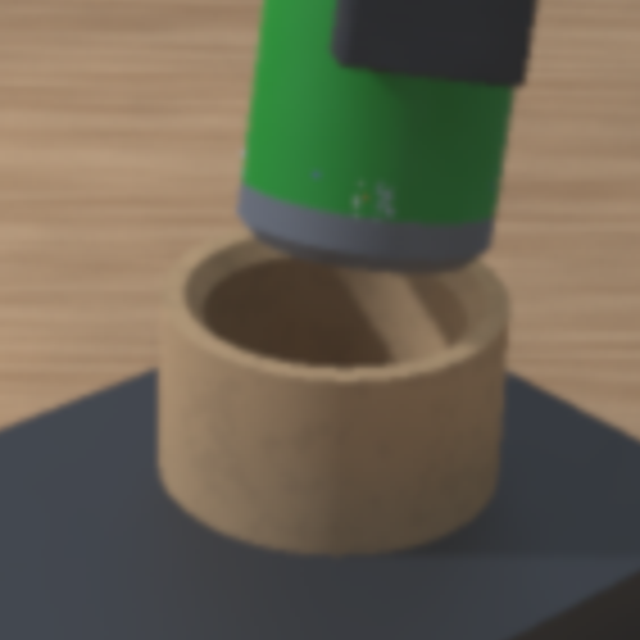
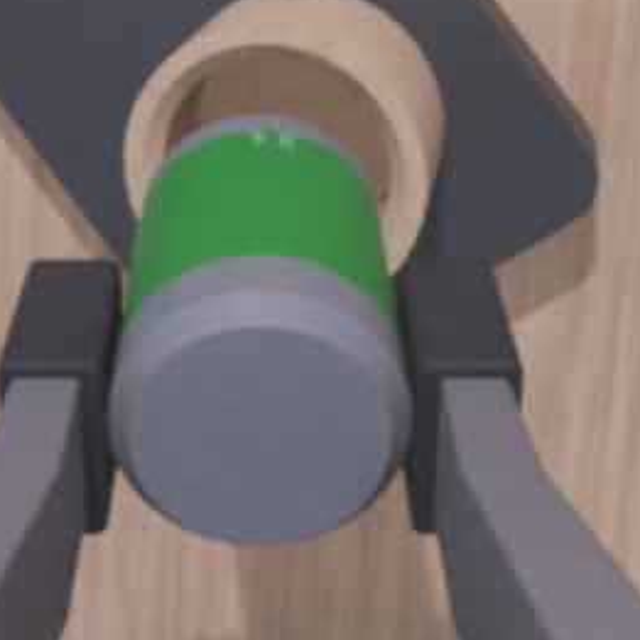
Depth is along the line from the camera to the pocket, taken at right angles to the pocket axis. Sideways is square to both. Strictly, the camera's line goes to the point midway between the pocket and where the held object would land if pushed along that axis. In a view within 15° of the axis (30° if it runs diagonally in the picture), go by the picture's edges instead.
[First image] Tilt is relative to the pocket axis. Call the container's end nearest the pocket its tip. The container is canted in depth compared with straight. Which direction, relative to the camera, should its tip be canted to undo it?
Away from the camera

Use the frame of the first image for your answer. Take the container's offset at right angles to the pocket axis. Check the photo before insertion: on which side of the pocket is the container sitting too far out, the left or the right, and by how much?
The right, 2 mm

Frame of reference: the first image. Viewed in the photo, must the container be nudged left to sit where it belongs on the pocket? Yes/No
Yes

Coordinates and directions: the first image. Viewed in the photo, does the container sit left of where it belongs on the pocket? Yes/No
No

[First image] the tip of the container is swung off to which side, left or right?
left

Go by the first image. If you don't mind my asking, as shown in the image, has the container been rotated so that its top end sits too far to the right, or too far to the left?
Its top end sits 5° too far to the right.
